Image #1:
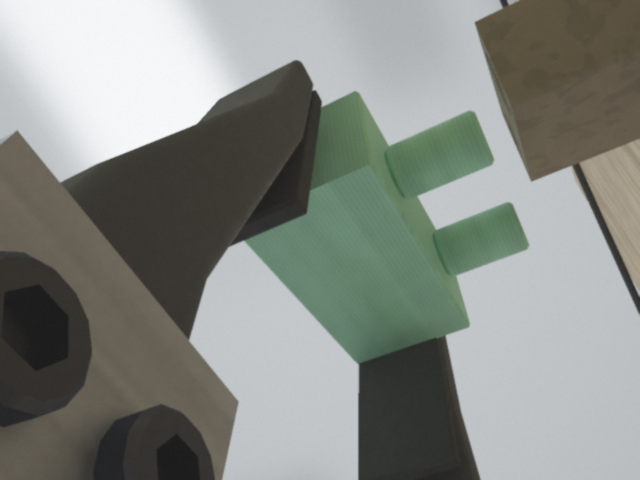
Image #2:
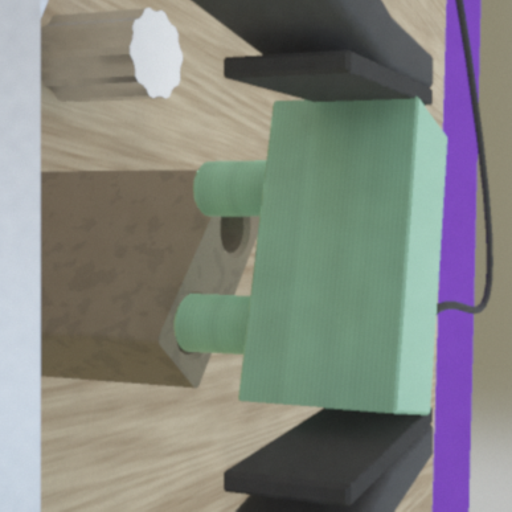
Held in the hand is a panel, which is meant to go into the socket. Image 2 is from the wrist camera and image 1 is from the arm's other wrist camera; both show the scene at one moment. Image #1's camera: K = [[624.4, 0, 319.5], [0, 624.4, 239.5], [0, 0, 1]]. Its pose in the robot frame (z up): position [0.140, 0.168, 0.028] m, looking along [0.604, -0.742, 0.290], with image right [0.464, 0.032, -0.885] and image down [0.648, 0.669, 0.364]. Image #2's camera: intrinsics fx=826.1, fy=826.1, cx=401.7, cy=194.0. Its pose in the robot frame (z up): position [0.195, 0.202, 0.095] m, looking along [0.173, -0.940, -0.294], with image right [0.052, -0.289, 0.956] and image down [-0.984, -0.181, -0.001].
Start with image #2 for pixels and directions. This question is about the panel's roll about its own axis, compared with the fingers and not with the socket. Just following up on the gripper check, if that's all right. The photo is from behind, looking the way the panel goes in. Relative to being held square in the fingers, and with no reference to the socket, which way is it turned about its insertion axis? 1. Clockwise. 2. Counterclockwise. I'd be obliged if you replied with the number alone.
1

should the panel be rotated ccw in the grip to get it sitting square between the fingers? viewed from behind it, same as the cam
yes

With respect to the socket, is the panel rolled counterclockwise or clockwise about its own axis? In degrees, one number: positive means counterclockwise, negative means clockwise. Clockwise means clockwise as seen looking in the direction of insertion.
26

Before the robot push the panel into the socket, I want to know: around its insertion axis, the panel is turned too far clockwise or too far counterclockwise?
Too far counterclockwise

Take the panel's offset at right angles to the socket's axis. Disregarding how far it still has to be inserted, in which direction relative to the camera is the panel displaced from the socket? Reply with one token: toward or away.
toward

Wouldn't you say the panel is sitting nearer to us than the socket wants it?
Yes

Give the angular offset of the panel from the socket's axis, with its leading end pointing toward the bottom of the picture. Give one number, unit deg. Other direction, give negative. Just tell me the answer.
0
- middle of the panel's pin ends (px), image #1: [504, 183]
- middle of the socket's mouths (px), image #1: [506, 112]
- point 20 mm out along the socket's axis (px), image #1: [396, 159]
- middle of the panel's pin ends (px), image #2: [196, 254]
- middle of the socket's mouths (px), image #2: [216, 274]
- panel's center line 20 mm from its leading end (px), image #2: [318, 256]
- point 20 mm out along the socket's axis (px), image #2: [325, 277]
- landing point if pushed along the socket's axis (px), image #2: [170, 253]
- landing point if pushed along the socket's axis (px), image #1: [534, 171]
